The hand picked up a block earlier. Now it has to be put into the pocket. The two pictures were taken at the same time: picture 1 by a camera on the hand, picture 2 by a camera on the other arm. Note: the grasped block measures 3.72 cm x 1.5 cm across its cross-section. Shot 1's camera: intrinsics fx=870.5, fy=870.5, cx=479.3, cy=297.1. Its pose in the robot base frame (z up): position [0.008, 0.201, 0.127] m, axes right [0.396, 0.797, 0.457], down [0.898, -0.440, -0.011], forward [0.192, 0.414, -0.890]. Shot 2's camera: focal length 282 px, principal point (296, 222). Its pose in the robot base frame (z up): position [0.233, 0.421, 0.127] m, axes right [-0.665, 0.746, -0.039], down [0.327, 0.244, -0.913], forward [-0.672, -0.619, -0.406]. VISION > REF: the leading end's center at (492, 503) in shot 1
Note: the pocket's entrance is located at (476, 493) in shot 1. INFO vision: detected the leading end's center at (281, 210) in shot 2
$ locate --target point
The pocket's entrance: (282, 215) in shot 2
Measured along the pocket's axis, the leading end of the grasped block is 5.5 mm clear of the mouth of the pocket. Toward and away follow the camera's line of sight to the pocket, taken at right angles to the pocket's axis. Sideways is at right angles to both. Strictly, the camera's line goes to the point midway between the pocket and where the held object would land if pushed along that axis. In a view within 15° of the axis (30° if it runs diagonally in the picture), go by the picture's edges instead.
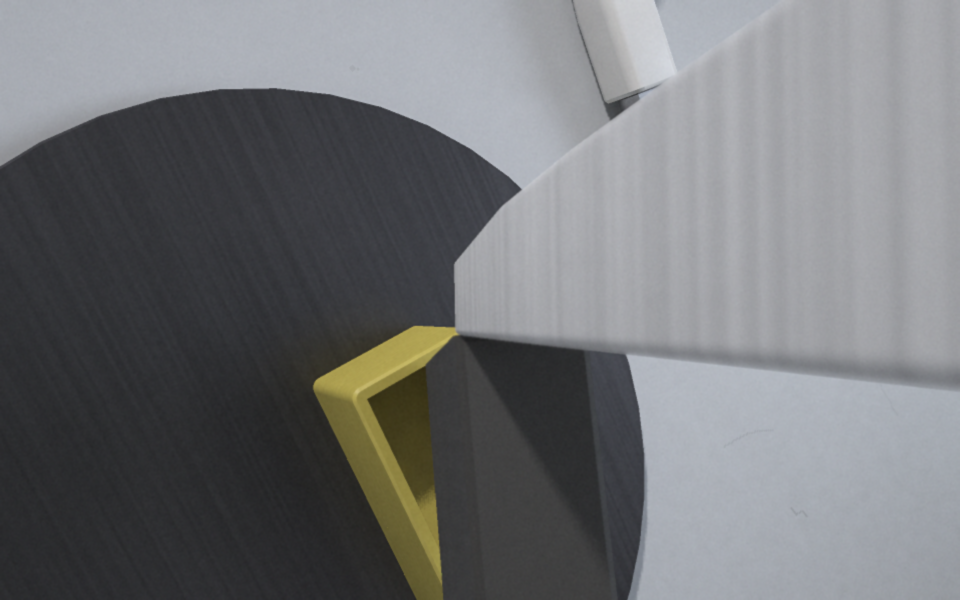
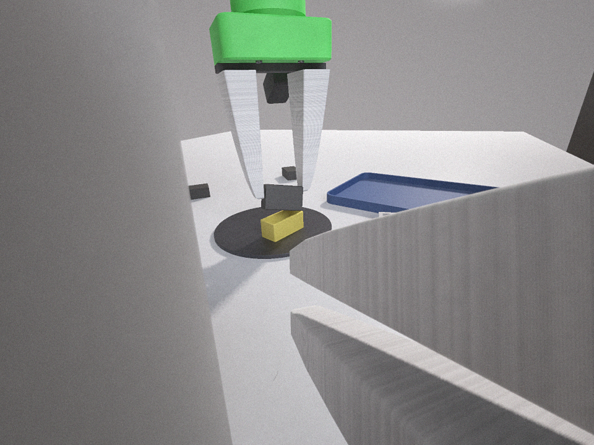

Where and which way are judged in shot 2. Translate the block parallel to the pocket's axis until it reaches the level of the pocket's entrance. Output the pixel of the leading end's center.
(281, 215)

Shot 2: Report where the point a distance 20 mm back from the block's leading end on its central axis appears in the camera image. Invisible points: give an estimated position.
(282, 189)

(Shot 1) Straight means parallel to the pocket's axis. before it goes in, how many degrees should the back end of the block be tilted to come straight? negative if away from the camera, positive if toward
-19°

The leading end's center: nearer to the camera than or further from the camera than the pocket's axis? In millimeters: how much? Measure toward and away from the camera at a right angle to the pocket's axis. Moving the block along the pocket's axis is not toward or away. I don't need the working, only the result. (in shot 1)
0 mm

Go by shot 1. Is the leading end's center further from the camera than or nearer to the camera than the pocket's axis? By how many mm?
0 mm

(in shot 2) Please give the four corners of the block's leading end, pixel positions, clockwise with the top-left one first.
(262, 209), (295, 210), (300, 210), (266, 209)

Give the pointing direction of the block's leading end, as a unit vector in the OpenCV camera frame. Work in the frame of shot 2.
[-0.05, 0.99, 0.09]

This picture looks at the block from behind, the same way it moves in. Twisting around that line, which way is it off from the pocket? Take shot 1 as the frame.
Clockwise.

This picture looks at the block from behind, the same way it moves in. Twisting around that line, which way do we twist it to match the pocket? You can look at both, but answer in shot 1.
Counterclockwise.

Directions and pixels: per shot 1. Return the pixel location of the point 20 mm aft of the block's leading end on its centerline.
(531, 506)

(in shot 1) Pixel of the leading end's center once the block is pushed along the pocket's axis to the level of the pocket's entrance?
(473, 495)

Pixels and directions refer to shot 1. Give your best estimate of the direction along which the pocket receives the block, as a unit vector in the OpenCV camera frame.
[-0.46, 0.01, 0.89]

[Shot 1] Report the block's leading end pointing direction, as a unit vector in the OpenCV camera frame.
[-0.19, 0.21, 0.96]

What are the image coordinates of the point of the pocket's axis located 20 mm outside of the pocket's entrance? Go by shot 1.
(554, 526)

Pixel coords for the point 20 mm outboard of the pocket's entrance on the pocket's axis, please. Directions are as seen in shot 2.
(281, 195)

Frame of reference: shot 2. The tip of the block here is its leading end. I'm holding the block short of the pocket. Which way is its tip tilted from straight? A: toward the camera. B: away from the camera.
A

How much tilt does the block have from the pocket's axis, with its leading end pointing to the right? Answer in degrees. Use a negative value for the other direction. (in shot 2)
-6
